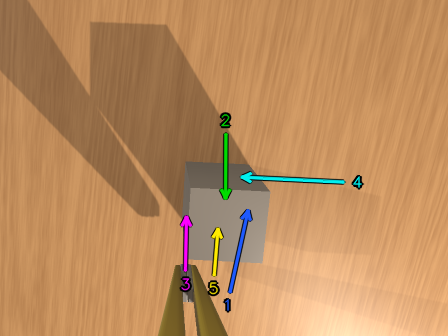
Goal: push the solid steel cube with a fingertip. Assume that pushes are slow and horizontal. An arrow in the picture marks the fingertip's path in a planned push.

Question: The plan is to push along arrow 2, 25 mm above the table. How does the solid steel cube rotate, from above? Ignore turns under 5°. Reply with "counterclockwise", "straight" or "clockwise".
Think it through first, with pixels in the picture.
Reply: The push goes from (225, 134) to (225, 198).
In the picture, it goes mostly down.
The center of mass is at (220, 207). Projected to the push's height, it's at (224, 219).
The push's line passes through the center of mass.
Pushing down, through the center of mass, slides it with almost no turn.
Answer: straight
